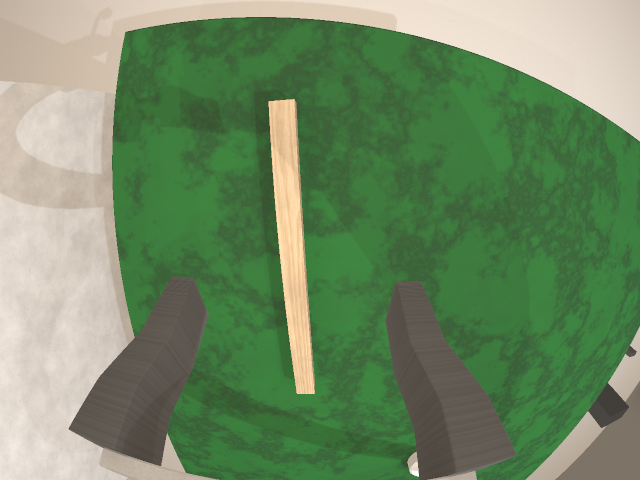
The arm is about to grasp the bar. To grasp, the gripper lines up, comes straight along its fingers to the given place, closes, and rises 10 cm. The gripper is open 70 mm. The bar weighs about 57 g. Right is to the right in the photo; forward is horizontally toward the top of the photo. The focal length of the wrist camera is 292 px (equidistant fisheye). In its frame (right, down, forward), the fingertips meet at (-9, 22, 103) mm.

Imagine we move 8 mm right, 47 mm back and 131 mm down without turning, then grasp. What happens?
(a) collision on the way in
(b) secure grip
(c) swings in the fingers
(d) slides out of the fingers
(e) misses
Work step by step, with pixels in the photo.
Open fingertips: (276, 270) and (359, 271)
Their height above the table: 8 mm
Way in: clear.
The fingers overlap it by 15 mm from their tips.
Width at the pads: 18 mm
Once gripped, the pads press on it head-on.
Weight: about 57 g
Center of mass: (294, 273)
The pads can hold that.
Answer: b

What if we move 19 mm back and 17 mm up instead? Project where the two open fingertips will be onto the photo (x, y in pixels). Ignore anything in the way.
(197, 365) and (392, 372)

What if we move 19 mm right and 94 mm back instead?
(272, 442) and (399, 440)

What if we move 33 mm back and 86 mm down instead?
(254, 278) and (358, 280)

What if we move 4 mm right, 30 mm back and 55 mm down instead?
(249, 297) and (370, 299)
